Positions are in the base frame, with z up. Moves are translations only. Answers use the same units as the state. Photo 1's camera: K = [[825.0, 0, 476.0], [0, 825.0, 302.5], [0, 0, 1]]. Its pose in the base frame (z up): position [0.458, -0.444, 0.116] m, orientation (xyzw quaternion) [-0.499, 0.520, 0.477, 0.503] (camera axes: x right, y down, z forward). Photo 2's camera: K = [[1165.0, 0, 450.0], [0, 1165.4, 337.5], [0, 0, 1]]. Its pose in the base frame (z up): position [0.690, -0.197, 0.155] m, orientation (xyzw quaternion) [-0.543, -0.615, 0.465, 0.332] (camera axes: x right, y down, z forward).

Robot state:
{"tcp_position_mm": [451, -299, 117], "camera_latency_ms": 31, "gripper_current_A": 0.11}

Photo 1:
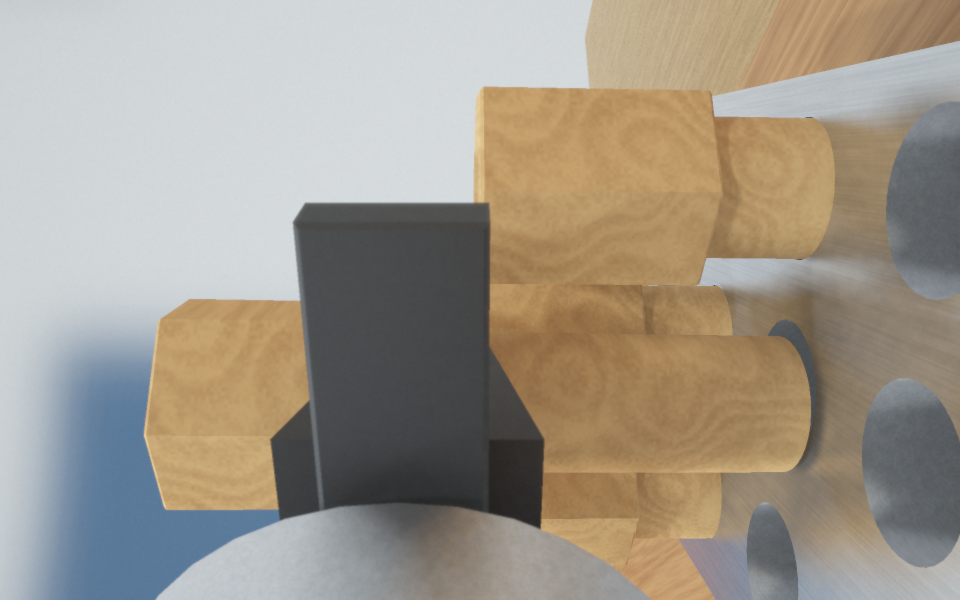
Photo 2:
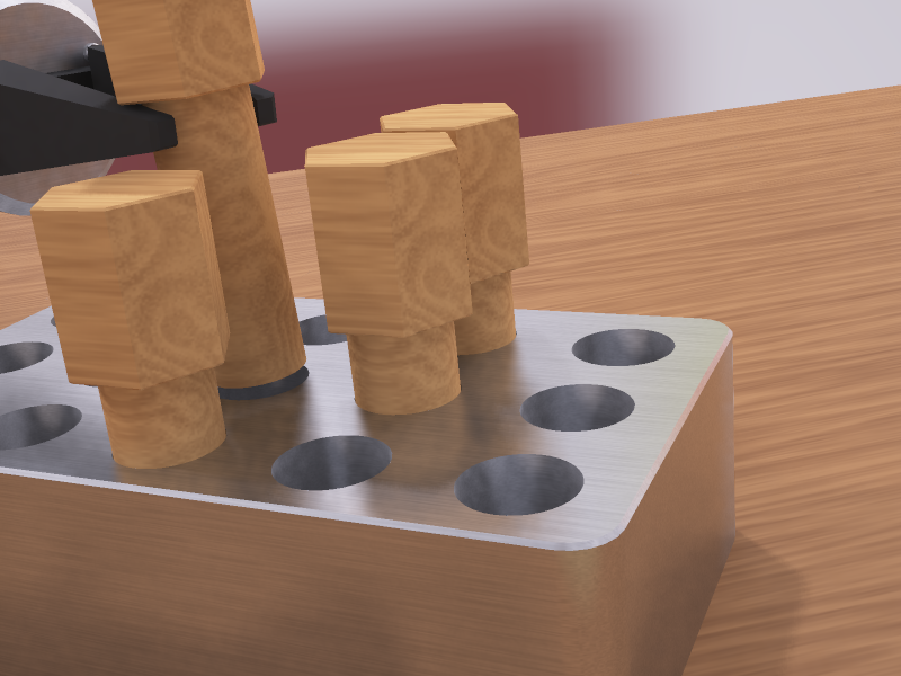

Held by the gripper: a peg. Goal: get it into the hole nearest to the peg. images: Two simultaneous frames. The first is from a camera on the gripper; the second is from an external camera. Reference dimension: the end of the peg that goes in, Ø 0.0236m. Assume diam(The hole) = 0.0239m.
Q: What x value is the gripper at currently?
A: 451

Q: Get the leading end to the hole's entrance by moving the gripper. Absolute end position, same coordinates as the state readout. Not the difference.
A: [454, -298, 115]
